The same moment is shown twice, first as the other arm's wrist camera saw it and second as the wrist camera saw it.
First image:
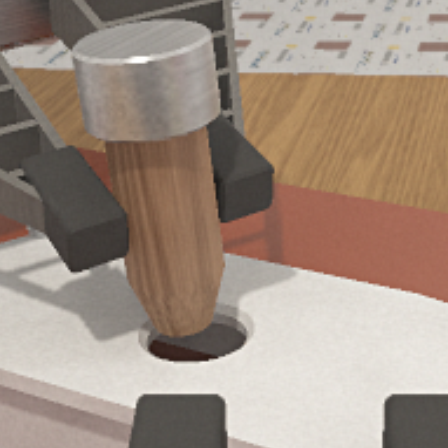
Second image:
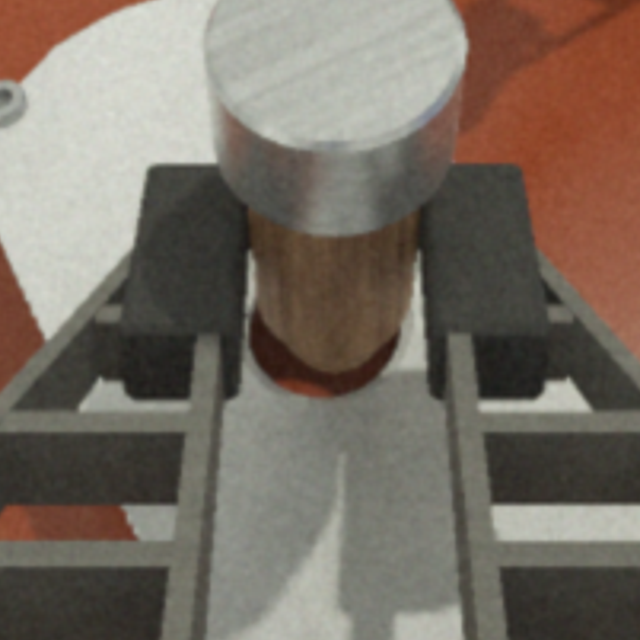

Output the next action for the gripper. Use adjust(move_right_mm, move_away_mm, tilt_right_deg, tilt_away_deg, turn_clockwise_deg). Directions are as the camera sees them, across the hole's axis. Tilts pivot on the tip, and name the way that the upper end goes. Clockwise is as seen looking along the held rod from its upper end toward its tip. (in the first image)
adjust(1.6, -1.1, 3, -1, 0)
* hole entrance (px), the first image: (196, 331)
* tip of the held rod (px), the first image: (183, 321)
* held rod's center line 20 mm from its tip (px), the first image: (163, 187)
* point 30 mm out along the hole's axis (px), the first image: (178, 125)
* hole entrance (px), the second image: (323, 317)
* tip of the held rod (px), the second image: (334, 328)
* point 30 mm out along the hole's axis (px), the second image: (303, 107)
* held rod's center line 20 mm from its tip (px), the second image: (334, 202)
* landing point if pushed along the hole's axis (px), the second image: (334, 334)
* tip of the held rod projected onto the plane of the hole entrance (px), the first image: (184, 328)
